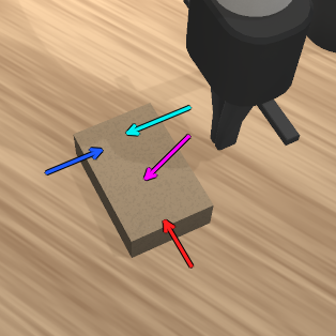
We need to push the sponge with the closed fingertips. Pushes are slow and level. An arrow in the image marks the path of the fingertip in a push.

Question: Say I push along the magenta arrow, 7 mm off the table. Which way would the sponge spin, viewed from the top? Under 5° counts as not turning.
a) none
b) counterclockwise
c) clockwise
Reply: a
